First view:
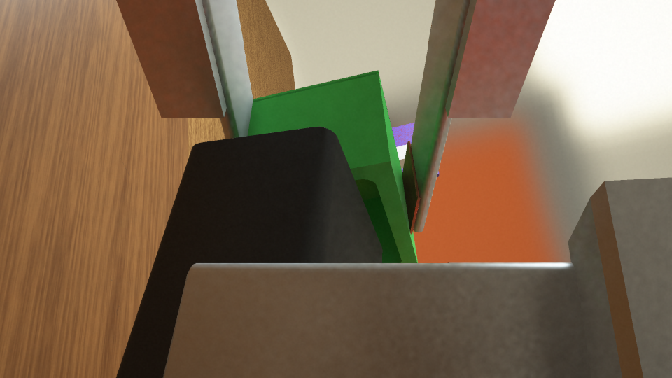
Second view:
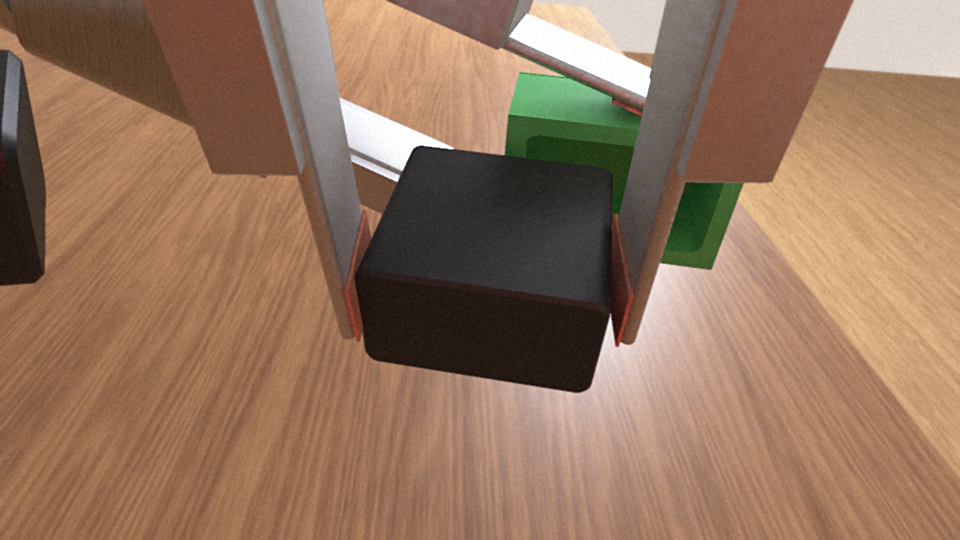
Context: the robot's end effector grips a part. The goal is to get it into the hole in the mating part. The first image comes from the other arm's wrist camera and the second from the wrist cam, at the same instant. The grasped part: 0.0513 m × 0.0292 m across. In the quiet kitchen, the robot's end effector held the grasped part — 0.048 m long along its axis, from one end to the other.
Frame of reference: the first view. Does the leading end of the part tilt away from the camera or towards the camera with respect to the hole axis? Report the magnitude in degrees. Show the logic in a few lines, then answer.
Leading end at (301, 205)
10 mm back along its center line: (296, 244)
If it were straight, that would be at (301, 244)
The difference has a component of 0.2 px away from the camera
At about 2.14 px/mm, that's 0.2 / 2.14 = 0.1 mm
Its back end leans asin(0.1 / 10) = 1° that way, so its leading end points towards the camera
So: towards, 1°
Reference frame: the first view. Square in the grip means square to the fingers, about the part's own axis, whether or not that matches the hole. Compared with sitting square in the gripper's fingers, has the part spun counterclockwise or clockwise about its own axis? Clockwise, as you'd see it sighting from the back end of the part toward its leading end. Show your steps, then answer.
Across its leading end, its midline runs from (247, 209) to (360, 199)
Square in the fingers, that would run from (248, 210) to (359, 198)
So it's rolled about 2° clockwise
So: clockwise
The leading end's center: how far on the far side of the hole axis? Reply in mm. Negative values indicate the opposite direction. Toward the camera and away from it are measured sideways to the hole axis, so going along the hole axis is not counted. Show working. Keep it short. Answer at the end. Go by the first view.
The first view: leading end at (301, 205), hole at (339, 236)
The second view: leading end at (507, 200), hole at (615, 196)
Let g be the gap along the axis, d the offset away from the first view's camera, and s the offset to the right in the first view
s ≈ -9.5 mm
In the first view it looks -7.6 mm out along the axis: 0.88 g + 0.47 d + 0.02 s = -7.6
In the second view it looks -27.9 mm across the axis (right is positive): 0.87 d + 0.5 s = -27.9
Solving: g = 5.8 mm, d = -26.6 mm
So: -26.6
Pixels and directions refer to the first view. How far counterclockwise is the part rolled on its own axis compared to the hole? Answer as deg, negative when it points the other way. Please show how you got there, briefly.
Across its leading end, its midline runs from (247, 209) to (360, 199)
Matched to the hole, that would run from (247, 209) to (360, 200)
So it's rolled about 0°
So: 0
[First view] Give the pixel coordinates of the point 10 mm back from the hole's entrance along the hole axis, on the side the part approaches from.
(341, 268)
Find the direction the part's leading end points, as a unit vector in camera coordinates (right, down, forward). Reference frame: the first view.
[0.07, -0.83, 0.56]
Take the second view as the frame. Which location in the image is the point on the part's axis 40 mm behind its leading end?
(483, 310)
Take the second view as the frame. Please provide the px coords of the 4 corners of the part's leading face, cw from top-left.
(414, 145), (611, 169), (593, 252), (418, 228)
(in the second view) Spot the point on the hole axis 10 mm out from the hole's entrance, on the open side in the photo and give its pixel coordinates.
(617, 217)
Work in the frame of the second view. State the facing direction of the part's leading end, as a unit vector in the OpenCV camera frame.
[0.17, -0.68, 0.71]
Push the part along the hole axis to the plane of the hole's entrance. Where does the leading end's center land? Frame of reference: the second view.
(510, 189)
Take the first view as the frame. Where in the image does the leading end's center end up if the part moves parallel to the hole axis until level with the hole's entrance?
(302, 184)
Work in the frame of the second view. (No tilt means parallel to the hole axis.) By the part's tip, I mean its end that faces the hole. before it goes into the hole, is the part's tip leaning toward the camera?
yes
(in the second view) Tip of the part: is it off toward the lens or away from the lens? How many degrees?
Toward the lens, 6°
